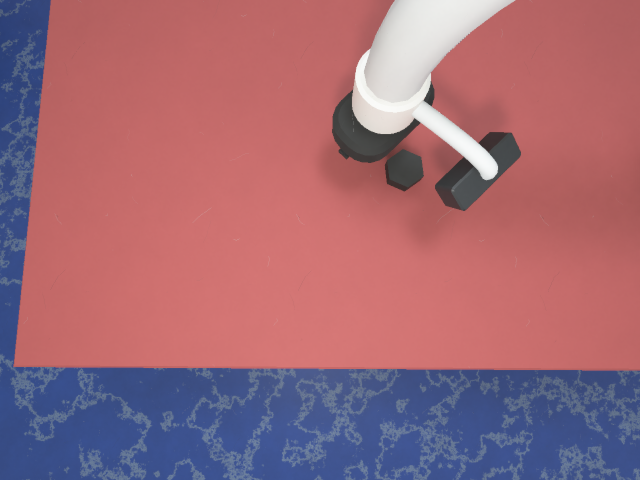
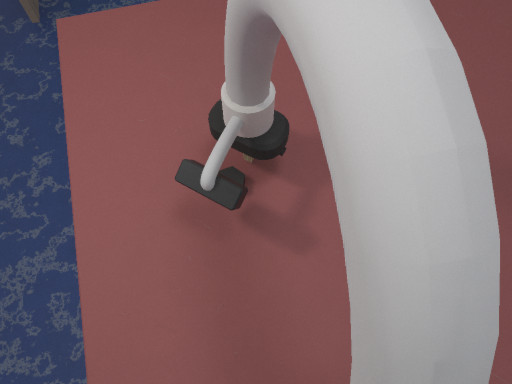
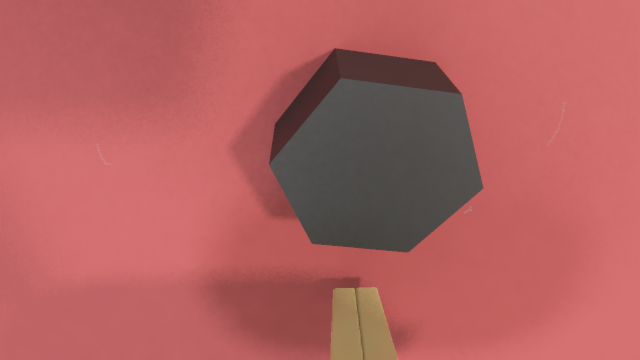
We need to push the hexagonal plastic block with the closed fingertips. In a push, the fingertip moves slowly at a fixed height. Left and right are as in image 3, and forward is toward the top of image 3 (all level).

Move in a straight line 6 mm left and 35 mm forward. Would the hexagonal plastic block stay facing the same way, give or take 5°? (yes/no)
no

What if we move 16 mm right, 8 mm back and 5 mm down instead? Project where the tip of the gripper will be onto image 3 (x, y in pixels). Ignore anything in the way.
(410, 307)

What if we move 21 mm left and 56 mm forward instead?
(257, 93)

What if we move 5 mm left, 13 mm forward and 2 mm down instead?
(337, 258)

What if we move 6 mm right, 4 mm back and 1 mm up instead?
(377, 315)

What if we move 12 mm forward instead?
(356, 267)
